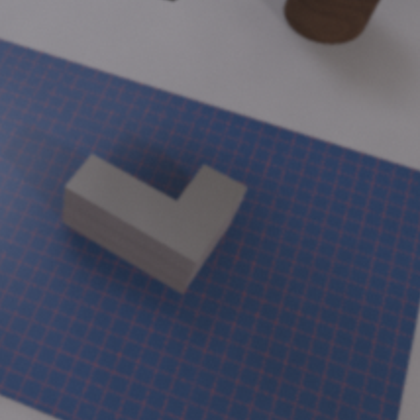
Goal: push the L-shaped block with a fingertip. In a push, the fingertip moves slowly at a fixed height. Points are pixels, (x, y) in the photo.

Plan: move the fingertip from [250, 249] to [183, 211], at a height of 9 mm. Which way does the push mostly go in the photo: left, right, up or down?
left

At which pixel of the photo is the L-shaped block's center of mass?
[155, 221]

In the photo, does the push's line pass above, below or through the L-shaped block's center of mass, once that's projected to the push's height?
Above it

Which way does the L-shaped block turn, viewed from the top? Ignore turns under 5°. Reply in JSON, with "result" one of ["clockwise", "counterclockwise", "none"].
{"result": "counterclockwise"}
